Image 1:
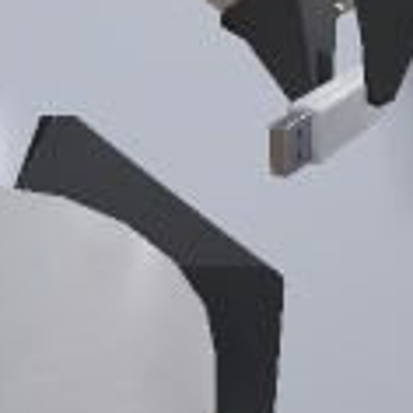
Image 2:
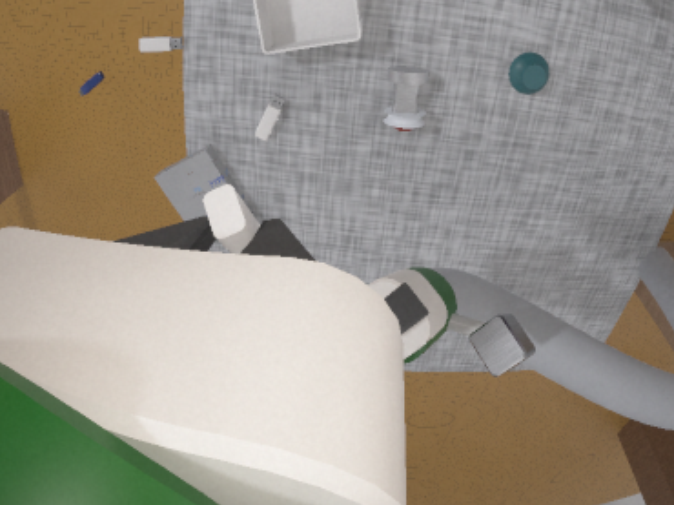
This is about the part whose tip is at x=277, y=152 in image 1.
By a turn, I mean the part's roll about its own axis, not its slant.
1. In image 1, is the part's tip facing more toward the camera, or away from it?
toward
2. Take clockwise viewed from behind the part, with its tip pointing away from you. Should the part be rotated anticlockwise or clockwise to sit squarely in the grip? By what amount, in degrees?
28 degrees clockwise
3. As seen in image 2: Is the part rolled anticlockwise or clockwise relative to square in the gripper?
anticlockwise
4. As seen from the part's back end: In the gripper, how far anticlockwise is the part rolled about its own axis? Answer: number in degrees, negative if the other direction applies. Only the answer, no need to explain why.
+28
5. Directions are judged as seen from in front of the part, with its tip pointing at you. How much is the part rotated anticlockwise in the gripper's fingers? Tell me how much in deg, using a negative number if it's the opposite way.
-28
